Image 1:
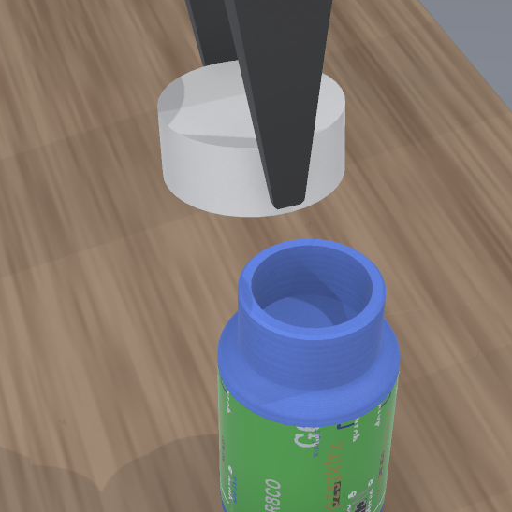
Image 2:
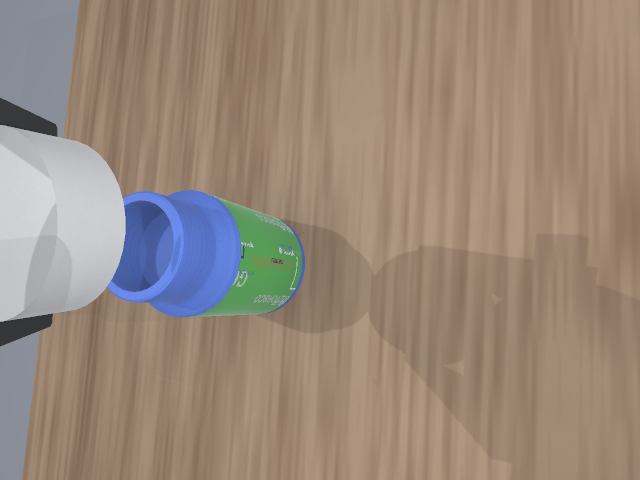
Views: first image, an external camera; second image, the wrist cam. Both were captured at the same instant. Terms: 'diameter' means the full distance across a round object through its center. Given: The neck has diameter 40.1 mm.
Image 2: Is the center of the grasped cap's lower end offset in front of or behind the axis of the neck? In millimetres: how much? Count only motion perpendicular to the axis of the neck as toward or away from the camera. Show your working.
Image 2: leading end at [61, 225], neck at [136, 245]
Image 1: leading end at [253, 168], neck at [311, 285]
Let g be the gap along the axis, d the offset away from image 2's camera, and s the offset downward in image 2
s ≈ -2.4 mm
In image 2 it looks 18.7 mm out along the axis: 0.69 g + 0.72 d + 0.01 s = 18.7
In image 1 it looks -15.4 mm across the axis (right is positive): 0.96 d - 0.28 s = -15.4
Solving: g = 44.6 mm, d = -16.7 mm
Final answer: 16.7 mm in front
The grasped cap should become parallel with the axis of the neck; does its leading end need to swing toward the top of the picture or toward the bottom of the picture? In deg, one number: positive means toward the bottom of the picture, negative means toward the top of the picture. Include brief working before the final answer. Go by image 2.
Leading end at [61, 225]
10 mm back along its center line: [24, 224]
If it were straight, that would be at [24, 219]
The difference has a component of 5.2 px toward the bottom of the picture
At about 4.19 px/mm, that's 5.2 / 4.19 = 1.2 mm
Its tail end leans asin(1.2 / 10) = 7° that way, so its leading end points toward the top of the picture
Final answer: 7
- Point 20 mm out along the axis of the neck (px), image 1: [314, 228]
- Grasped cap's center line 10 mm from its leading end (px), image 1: [252, 132]
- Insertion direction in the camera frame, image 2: [0.38, 0.12, 0.92]
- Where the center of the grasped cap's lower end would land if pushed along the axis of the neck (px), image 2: [174, 244]
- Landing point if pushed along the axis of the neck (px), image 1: [253, 300]
